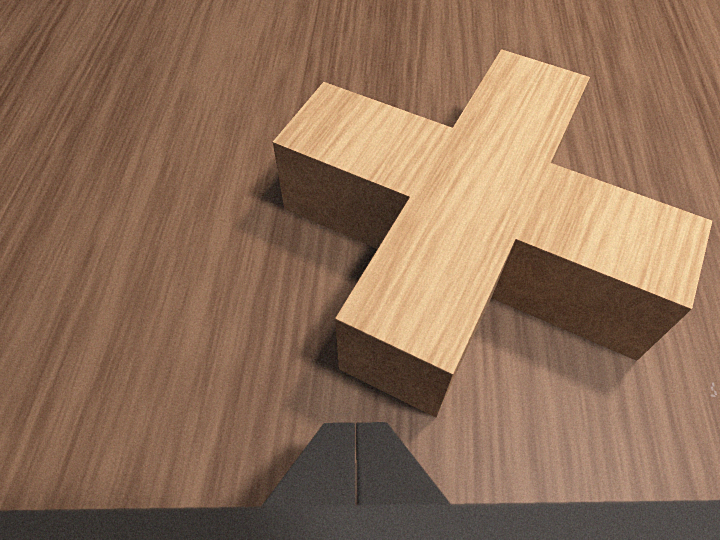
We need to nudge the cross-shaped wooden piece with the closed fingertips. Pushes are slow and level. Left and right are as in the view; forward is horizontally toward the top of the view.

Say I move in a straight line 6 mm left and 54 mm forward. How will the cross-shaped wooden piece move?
It slides, and turns clockwise by about 25° (seen from above).

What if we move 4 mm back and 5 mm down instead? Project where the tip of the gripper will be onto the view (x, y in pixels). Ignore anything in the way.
(355, 454)

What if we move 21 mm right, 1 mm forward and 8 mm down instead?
(448, 437)
